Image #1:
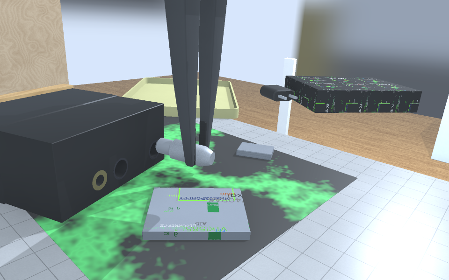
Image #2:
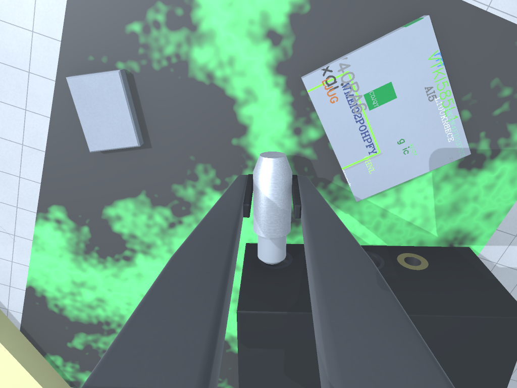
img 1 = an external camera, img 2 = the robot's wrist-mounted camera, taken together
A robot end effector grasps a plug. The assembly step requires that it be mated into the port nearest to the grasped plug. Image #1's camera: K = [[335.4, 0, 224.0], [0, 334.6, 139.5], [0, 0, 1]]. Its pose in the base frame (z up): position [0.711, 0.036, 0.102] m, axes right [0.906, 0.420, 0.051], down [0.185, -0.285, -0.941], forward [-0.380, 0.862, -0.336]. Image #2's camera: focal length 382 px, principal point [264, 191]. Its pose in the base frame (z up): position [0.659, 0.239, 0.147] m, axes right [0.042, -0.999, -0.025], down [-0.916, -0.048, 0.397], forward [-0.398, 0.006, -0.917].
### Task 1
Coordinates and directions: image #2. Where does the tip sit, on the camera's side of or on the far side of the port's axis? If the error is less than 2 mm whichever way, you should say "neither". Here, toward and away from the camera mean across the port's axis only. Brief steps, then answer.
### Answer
Image #2: tip at [271, 259], port at [275, 258]
Image #1: tip at [158, 144], port at [154, 149]
Let g be the gap along the axis, d the offset away from image #2's camera, and s the offset to the right in image #2
s ≈ -1.6 mm
In image #2 it looks -0.3 mm out along the axis: 0.83 g + 0.55 d = -0.3
In image #1 it looks -4.5 mm across the axis (down is positive): 0.91 d + 0.42 s = -4.5
Solving: g = 2.4 mm, d = -4.2 mm
=> camera's side
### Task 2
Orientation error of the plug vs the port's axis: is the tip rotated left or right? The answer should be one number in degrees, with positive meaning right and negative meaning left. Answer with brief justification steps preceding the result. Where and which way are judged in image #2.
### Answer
Tip at [271, 259]
30 mm back along its center line: [272, 192]
If it were straight, that would be at [272, 194]
The difference has a component of 0.4 px left
At about 2.55 px/mm, that's 0.4 / 2.55 = 0.2 mm
Its rear end leans asin(0.2 / 30) = 0° that way
=> 0
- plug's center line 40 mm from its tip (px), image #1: [205, 156]
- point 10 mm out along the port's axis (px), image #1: [165, 152]
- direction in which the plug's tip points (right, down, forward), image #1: [-0.92, -0.22, 0.33]
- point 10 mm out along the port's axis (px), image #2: [275, 238]
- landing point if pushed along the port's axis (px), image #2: [271, 264]
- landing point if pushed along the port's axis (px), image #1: [155, 144]
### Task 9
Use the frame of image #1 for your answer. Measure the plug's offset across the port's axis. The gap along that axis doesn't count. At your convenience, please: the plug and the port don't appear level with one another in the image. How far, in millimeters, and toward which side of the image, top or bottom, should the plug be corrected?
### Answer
Toward the bottom, 4.5 mm
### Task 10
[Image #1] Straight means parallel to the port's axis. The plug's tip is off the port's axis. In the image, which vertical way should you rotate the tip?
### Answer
Down
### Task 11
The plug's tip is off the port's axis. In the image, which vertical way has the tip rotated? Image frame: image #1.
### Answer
Up
